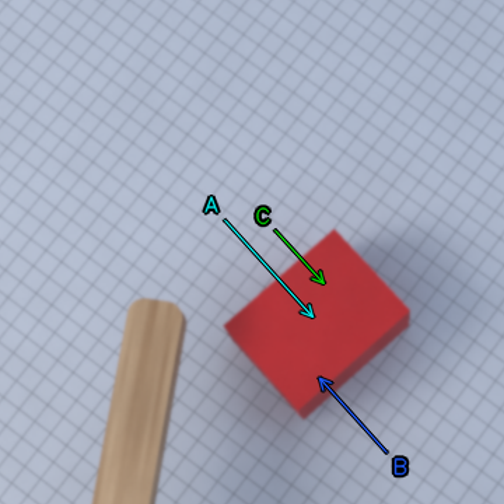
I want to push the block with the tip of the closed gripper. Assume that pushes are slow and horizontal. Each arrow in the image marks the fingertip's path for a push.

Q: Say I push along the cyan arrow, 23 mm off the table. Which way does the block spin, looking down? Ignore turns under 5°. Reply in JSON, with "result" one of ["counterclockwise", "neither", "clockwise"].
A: {"result": "neither"}
